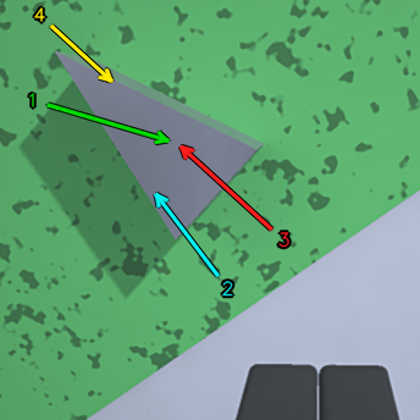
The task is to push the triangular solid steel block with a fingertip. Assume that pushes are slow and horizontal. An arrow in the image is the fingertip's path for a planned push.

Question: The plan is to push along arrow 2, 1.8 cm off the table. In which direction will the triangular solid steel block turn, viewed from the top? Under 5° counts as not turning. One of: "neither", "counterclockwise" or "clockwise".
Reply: clockwise
